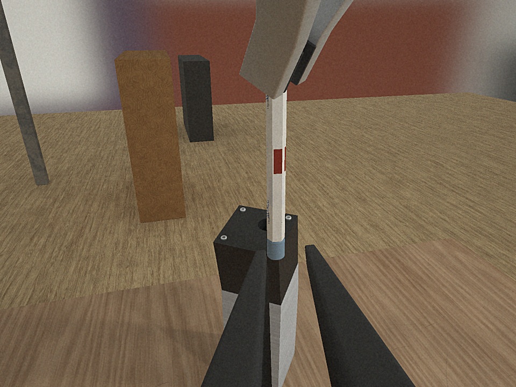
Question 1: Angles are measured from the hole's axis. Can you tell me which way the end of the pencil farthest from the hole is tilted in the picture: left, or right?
Right
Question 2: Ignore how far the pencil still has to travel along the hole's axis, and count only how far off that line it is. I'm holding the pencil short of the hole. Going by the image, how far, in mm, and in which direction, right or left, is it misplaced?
4.1 mm, right
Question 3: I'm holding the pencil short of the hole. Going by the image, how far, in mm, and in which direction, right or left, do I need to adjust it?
4.1 mm, left
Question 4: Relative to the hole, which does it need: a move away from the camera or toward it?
away
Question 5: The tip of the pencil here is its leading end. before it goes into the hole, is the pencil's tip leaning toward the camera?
yes
